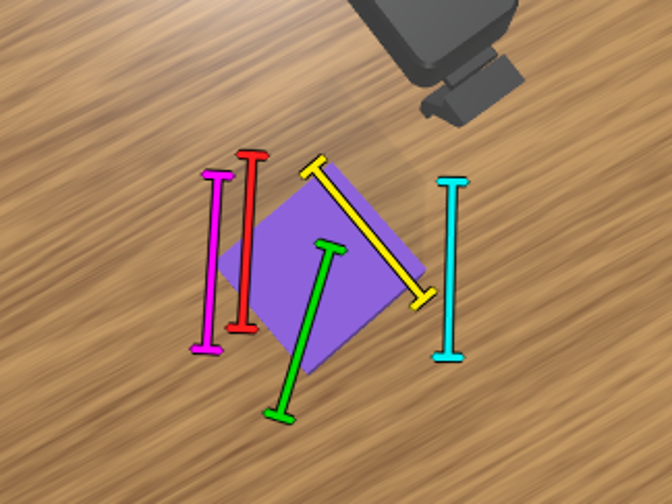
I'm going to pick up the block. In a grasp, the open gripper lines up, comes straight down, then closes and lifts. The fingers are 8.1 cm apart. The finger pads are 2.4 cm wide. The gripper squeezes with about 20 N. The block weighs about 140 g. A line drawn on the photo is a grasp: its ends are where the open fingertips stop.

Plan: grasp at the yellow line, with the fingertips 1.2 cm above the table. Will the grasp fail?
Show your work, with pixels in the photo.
Open fingertips: (313, 166) and (423, 298)
Way in: clear.
The fingers overlap it by 2.2 cm from their tips.
Width at the pads: 6.4 cm
Once gripped, the pads press on it head-on.
Weight: about 140 g
Center of mass: (320, 270), 3.0 cm horizontally from the middle of where it's gripped
The pads can hold that.
Answer: No.
